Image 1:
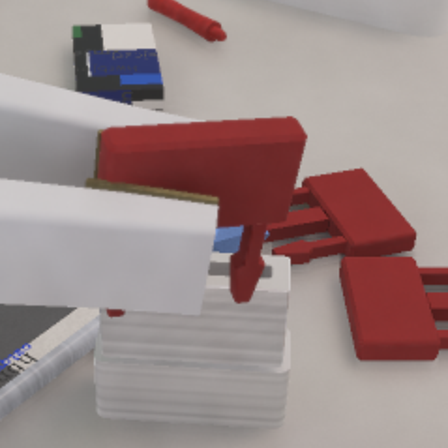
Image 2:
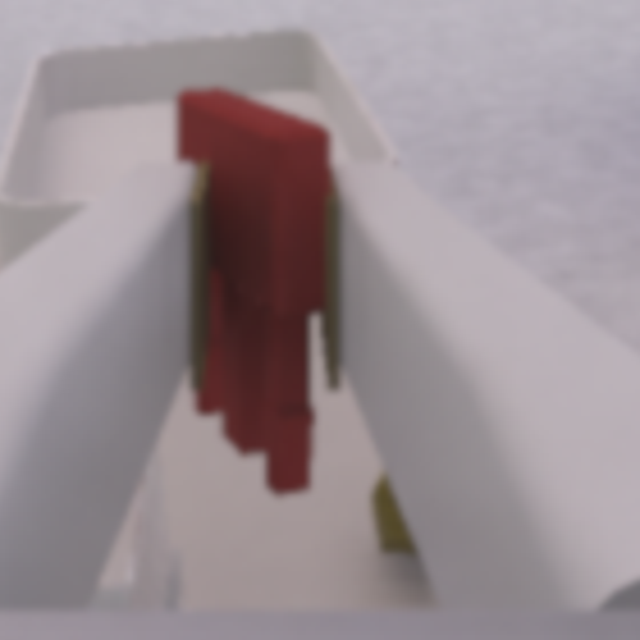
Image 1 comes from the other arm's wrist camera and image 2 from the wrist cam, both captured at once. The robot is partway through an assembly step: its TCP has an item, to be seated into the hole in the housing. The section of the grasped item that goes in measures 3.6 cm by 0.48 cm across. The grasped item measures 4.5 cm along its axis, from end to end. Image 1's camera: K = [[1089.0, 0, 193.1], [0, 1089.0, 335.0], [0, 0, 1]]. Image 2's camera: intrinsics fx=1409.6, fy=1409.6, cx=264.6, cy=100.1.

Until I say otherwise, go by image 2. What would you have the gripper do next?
Swing the item's upper end 5° left and 6° closer to the camera, pivoting on its lower end. Twist it 21° clockwise, as seen from its upper end. Move the item 21.0 mm left and 4.9 mm farther from the camera. Then slide it straight in.
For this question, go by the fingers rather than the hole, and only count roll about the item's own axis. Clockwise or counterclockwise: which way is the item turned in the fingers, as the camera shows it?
counterclockwise
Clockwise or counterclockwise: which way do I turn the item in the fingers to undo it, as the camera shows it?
clockwise
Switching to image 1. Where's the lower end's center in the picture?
[178, 302]
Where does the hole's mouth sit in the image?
[195, 267]
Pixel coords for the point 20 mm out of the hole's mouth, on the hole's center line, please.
[197, 196]
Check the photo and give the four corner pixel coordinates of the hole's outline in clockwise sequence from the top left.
[120, 256], [272, 265], [272, 278], [117, 269]
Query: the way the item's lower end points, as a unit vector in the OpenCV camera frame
[-0.13, 0.70, 0.71]
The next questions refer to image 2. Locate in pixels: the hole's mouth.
[93, 490]
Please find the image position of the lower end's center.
[247, 446]
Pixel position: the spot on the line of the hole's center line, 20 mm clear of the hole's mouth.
[78, 354]
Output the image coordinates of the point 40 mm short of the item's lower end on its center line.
[247, 147]
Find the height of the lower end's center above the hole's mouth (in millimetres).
6.4 mm
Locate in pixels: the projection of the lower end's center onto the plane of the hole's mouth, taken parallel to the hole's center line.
[251, 489]
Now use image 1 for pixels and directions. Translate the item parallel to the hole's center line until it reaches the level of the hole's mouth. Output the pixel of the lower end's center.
[177, 324]
